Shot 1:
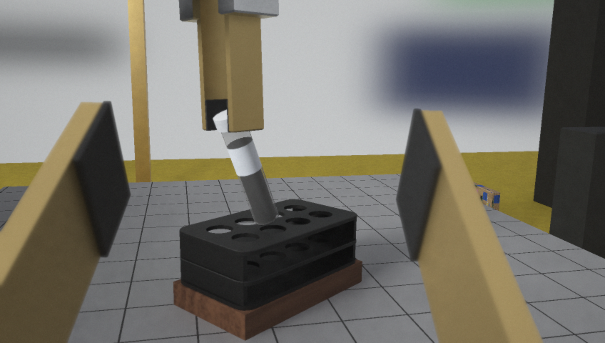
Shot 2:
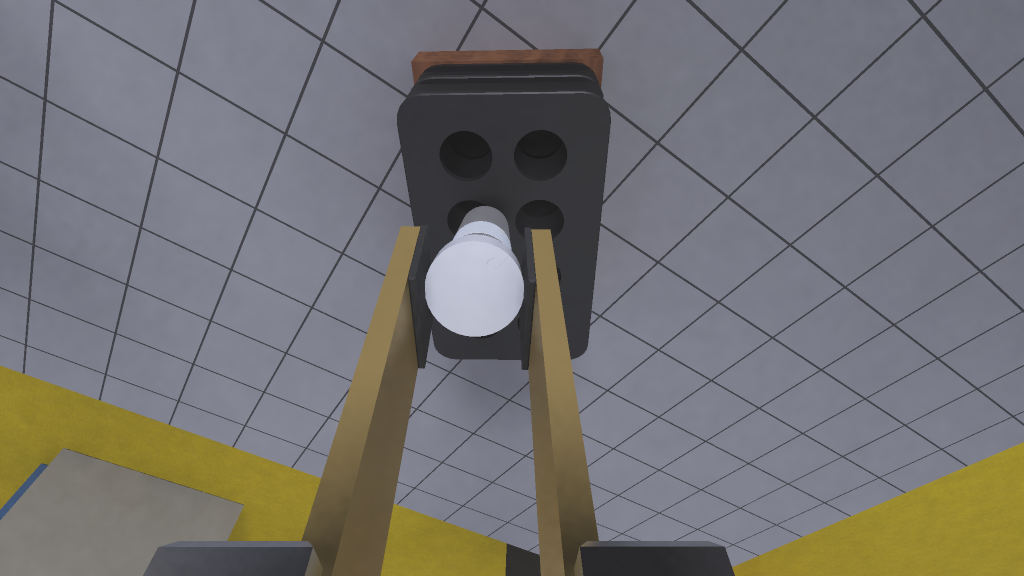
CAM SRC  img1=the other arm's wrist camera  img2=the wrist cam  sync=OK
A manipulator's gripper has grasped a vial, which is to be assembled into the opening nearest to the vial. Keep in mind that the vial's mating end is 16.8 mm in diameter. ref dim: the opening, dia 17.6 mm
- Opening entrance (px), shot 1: (273, 228)
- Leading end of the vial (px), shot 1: (267, 219)
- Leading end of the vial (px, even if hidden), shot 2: (485, 229)
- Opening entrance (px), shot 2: (471, 222)
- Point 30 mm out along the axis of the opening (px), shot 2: (462, 270)
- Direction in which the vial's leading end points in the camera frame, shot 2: [-0.03, -0.28, 0.96]
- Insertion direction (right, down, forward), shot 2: [0.03, -0.61, 0.79]
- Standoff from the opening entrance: 0.6 cm
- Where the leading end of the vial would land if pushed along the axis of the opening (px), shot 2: (486, 221)
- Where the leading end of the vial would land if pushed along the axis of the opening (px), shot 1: (267, 227)

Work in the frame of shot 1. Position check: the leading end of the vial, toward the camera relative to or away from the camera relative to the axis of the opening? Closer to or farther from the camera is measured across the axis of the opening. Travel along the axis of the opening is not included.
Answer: Away

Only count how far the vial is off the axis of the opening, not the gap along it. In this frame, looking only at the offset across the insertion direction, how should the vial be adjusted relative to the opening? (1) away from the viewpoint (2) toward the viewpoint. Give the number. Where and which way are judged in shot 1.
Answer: 2

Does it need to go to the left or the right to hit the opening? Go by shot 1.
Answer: right

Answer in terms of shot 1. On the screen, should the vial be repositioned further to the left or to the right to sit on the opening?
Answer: It should be repositioned further to the right.

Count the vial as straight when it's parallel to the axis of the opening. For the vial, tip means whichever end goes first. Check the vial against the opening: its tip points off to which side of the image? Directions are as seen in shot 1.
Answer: Right

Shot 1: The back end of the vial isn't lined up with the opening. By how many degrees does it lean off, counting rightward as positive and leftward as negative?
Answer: -18°

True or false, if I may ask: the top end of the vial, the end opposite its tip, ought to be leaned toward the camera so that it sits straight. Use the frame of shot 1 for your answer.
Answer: False

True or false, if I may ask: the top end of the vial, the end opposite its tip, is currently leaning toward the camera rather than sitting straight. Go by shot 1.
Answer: True

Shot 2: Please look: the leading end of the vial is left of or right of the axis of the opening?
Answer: Right

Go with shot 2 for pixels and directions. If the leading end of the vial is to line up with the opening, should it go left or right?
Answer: Left
